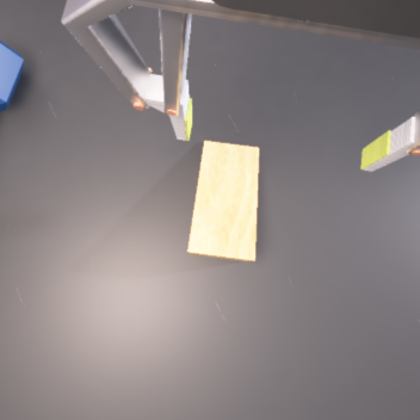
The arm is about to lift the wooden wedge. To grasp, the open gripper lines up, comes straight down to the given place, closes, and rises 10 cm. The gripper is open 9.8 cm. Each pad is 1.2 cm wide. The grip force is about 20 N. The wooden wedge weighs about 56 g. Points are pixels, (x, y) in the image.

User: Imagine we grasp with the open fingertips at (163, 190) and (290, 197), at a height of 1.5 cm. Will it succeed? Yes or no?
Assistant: Yes
